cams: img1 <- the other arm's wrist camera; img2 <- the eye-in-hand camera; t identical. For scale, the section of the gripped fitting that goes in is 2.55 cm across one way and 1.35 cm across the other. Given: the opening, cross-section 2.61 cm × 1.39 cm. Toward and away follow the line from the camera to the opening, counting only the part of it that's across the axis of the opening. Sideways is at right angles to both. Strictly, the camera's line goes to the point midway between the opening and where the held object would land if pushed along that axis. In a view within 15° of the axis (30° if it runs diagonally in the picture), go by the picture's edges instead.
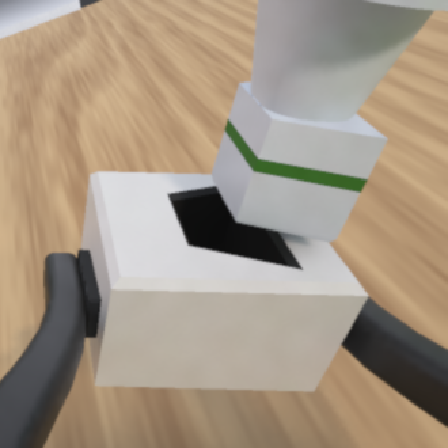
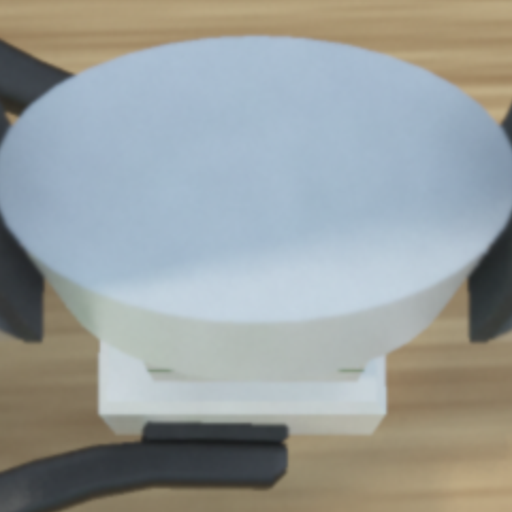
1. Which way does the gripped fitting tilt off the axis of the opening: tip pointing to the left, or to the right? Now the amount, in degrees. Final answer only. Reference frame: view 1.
left, 1.5°
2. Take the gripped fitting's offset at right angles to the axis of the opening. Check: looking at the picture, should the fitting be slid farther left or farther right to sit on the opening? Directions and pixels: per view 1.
Farther left
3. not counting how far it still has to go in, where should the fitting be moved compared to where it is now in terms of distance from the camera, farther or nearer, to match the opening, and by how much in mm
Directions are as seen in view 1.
nearer, 3.9 mm
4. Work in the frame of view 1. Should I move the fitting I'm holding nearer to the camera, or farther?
I should move it nearer.
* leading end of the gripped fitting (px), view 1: [261, 201]
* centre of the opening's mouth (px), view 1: [223, 219]
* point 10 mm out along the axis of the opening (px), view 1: [241, 162]
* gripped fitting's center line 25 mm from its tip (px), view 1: [325, 36]
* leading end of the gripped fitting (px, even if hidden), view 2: [255, 329]
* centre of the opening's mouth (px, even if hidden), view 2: [243, 288]
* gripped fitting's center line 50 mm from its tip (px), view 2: [255, 222]
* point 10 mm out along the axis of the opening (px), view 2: [243, 268]
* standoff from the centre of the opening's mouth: 2.7 mm
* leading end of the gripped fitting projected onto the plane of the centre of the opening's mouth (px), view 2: [255, 333]
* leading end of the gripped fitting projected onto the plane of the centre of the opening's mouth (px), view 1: [256, 215]
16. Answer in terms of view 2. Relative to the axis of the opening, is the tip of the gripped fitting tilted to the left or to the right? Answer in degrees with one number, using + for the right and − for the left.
-0.1
